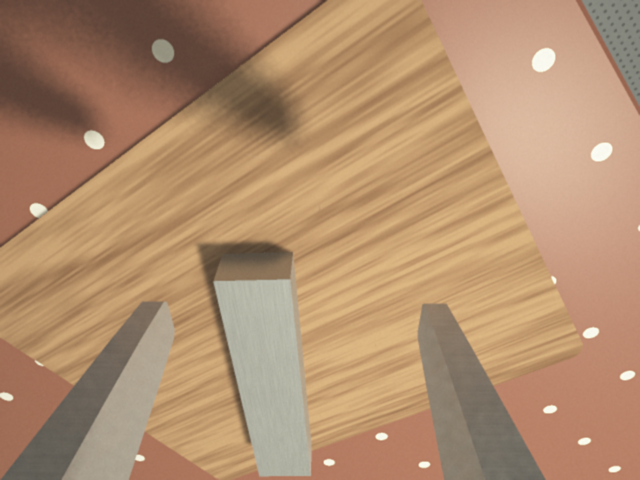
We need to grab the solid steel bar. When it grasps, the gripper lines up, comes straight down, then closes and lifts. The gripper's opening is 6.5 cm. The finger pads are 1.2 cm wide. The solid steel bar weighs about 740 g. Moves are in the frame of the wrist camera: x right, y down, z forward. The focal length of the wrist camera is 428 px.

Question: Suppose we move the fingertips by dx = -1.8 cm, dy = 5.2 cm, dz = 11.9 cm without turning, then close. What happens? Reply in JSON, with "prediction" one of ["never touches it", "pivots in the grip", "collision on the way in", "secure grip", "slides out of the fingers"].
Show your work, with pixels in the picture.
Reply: Open fingertips: [213, 372] and [334, 373]
Their height above the table: 0.5 cm
Way in: clear.
The fingers overlap it by 1.4 cm from their tips.
Width at the pads: 3.1 cm
Once gripped, the pads press on it head-on.
Weight: about 740 g
Center of mass: [273, 382], 0.1 cm horizontally from the middle of where it's gripped
The pads can hold that.
Answer: {"prediction": "secure grip"}
